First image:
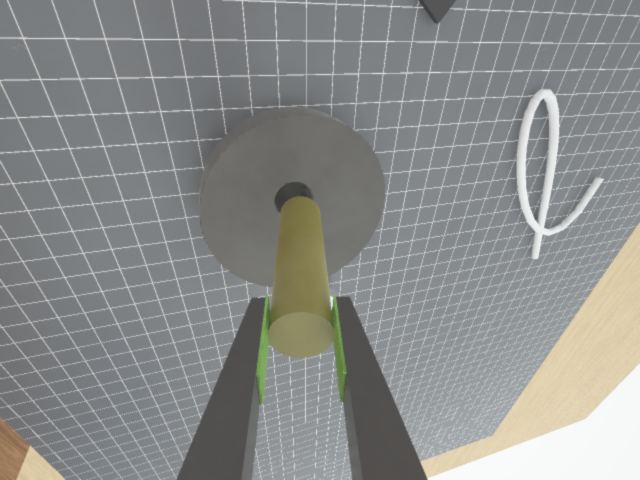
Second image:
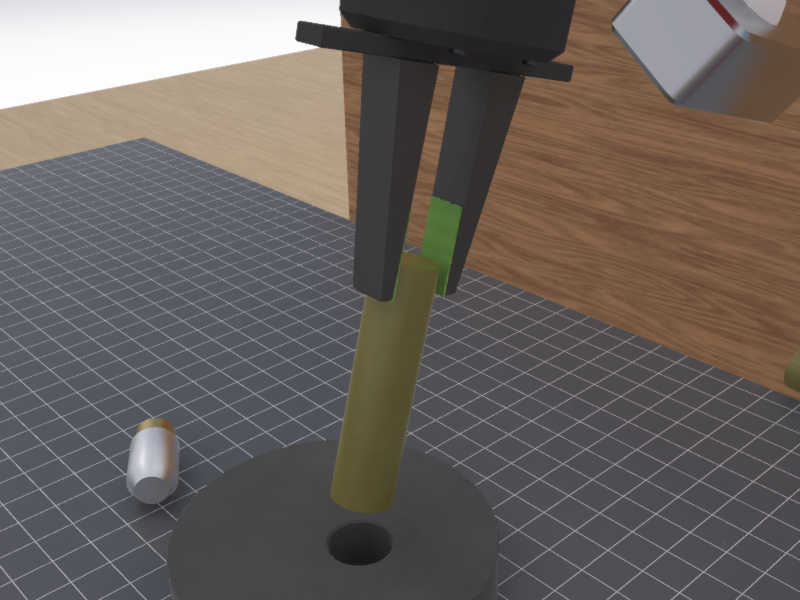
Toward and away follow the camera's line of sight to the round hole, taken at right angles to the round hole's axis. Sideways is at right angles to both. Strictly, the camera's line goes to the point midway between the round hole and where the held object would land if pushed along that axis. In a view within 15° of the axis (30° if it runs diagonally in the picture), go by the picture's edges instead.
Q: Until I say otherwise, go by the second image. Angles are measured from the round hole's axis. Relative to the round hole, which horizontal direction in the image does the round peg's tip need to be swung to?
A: Right
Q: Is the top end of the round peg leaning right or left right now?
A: Right
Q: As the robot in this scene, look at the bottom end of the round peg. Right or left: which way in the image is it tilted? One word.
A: left
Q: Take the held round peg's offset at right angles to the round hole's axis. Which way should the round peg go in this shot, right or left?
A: It should go left.
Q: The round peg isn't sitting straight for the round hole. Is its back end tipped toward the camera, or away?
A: Away
